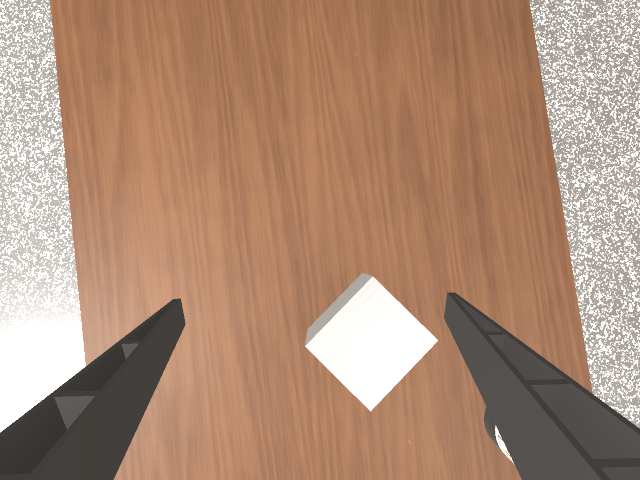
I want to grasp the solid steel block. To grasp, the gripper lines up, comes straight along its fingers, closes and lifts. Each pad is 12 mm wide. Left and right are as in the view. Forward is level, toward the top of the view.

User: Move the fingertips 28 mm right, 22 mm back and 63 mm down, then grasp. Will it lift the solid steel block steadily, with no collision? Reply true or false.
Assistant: true
